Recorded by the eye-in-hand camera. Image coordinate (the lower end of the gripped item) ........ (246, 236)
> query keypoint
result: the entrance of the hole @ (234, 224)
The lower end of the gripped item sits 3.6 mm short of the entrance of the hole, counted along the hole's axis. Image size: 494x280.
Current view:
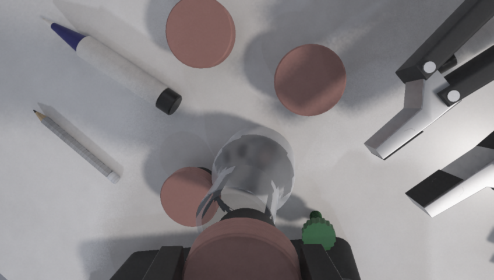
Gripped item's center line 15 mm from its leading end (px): (244, 256)
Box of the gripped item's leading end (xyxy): [215, 208, 277, 262]
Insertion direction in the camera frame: [0.15, -0.24, 0.96]
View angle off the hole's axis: 32°
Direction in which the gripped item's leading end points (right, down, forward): [0.06, -0.27, 0.96]
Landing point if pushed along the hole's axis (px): (247, 232)

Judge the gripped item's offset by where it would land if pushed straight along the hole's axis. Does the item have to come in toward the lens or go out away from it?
in

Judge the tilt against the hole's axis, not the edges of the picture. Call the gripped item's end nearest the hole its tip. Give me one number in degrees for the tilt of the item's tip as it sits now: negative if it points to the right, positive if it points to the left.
+6°

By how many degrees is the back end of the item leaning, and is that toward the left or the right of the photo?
6°, toward the right.
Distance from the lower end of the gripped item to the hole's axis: 7.5 mm
